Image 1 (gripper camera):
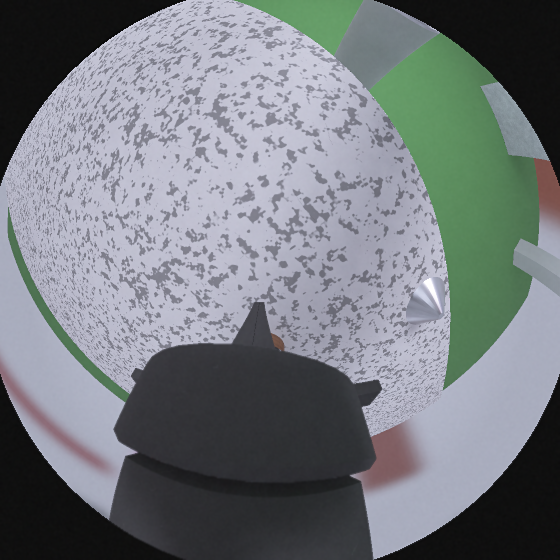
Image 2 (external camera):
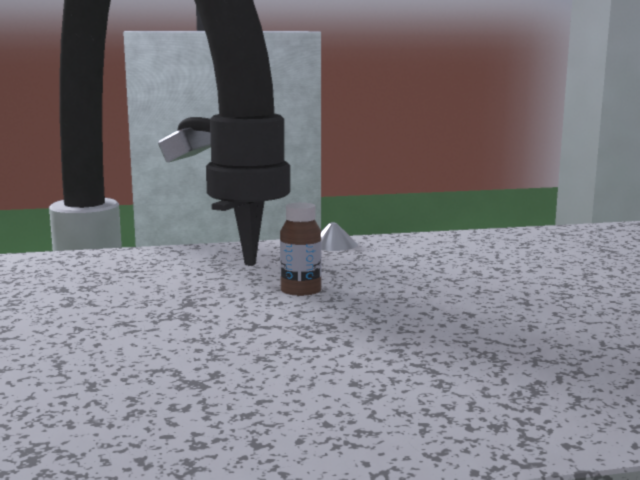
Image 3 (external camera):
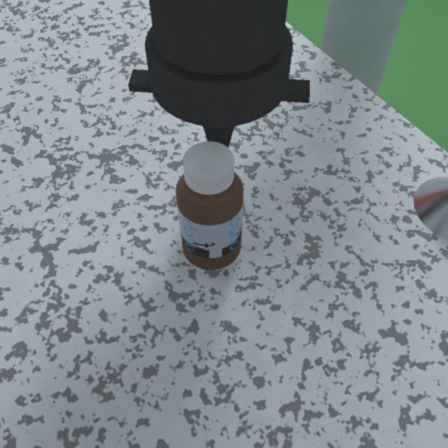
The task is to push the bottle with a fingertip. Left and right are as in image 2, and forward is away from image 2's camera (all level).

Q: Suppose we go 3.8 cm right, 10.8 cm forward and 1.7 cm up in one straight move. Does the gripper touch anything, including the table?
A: No
